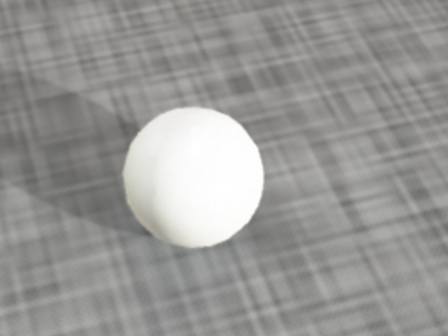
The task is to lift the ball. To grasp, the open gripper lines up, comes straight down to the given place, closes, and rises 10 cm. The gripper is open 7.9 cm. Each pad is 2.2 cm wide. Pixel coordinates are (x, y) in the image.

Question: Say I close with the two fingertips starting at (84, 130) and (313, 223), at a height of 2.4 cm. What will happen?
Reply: It's held firmly, and lifts cleanly.
